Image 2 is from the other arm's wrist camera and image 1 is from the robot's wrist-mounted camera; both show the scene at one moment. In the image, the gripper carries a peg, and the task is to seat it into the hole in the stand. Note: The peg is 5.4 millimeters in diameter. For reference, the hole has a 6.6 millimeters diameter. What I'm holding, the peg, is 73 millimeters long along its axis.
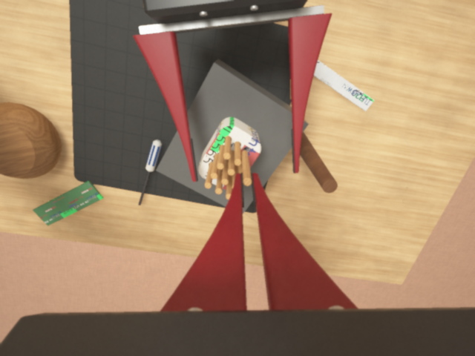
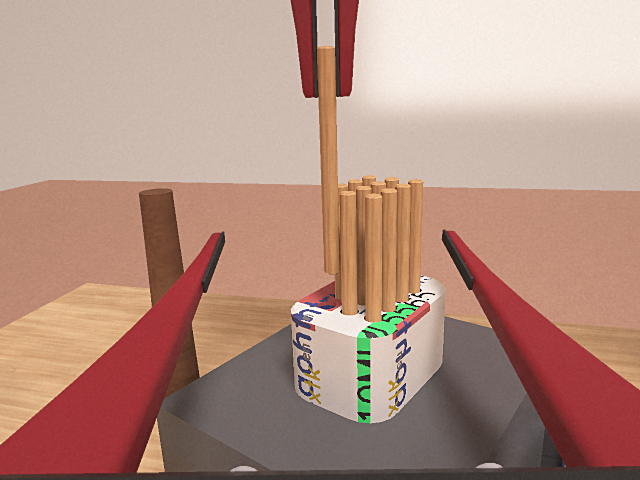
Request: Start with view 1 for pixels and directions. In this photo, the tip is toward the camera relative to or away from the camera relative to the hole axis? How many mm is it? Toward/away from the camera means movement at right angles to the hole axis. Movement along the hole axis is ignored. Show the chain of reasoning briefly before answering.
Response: View 1: tip at (244, 153), hole at (246, 150)
View 2: tip at (331, 271), hole at (327, 305)
Let g be the gap along the axis, d the offset away from view 1's camera, and s the offset to the right in view 1
s ≈ -2.0 mm
In view 1 it looks 2.4 mm out along the axis: 0.34 g + 0.94 d + 0.01 s = 2.4
In view 2 it looks 11.5 mm out along the axis: 0.91 g + 0.41 d - 0.01 s = 11.5
Solving: g = 13.7 mm, d = -2.4 mm
=> toward, 2.4 mm
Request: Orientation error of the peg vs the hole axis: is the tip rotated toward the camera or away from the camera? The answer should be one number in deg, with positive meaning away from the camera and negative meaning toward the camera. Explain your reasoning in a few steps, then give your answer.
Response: If it were straight, the peg would be seen about 20° from end-on
It's seen about 14° from end-on
Its rear end leans 20 - 14 = 6° toward the camera, so its tip points away from the camera
=> 6
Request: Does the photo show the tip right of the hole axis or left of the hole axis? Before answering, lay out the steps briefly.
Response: Tip at (244, 153), hole at (246, 150)
Gap along the axis ≈ 13.7 mm
Pushed straight in, it lands at (244, 147)
Its miss has a component of 2.2 px left
Scale that way ≈ 1.12 px/mm
Offset = 2.2 / 1.12 = 2.0 mm
=> left
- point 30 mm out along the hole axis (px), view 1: (248, 162)
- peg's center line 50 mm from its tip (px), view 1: (246, 171)
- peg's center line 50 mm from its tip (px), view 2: (328, 125)
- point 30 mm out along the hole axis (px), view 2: (324, 224)
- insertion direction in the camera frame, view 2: [0.03, 0.96, 0.29]
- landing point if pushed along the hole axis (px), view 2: (332, 307)
